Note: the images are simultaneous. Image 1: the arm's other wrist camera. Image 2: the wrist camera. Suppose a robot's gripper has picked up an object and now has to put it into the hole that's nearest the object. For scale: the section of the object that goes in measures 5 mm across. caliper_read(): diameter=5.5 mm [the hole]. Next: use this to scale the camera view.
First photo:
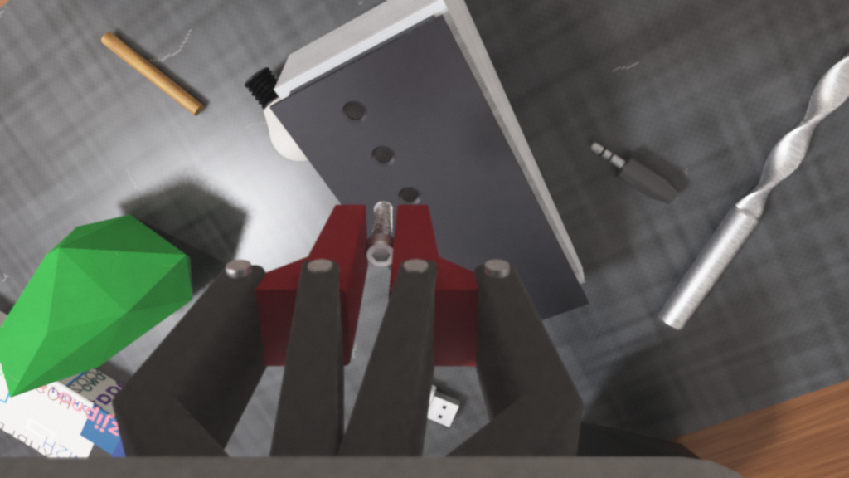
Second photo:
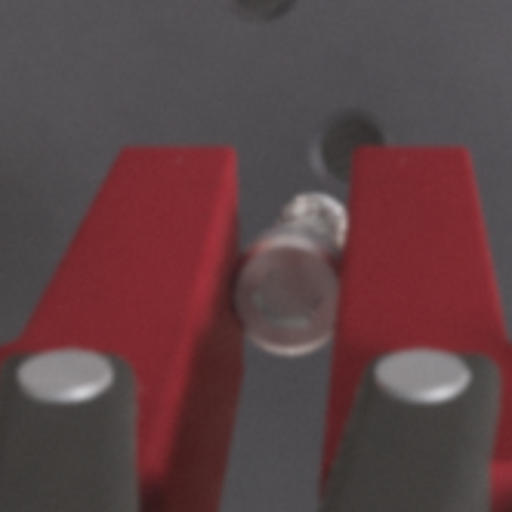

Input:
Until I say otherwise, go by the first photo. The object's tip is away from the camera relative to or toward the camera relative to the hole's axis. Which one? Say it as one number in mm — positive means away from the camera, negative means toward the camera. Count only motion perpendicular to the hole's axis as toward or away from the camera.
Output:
-1
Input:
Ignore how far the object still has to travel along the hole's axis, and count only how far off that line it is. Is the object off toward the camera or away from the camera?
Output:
toward the camera
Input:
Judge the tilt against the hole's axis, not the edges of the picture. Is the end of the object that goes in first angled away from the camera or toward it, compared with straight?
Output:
away
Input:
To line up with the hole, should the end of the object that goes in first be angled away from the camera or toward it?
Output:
toward
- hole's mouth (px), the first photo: (383, 156)
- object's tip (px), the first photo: (383, 208)
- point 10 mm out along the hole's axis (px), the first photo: (381, 174)
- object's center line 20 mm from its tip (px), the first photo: (381, 253)
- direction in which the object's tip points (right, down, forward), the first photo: [-0.02, -0.58, 0.82]
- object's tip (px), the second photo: (314, 225)
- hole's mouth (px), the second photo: (352, 151)
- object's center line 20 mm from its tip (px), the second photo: (288, 295)
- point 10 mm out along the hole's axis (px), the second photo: (347, 170)
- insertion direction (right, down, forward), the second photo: [0.00, -0.20, 0.98]
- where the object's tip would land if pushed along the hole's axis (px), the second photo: (334, 164)
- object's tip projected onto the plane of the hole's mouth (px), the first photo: (388, 153)
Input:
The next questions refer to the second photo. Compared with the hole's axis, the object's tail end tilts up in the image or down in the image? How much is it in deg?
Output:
down, 2°
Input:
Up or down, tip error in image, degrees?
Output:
Up 2°
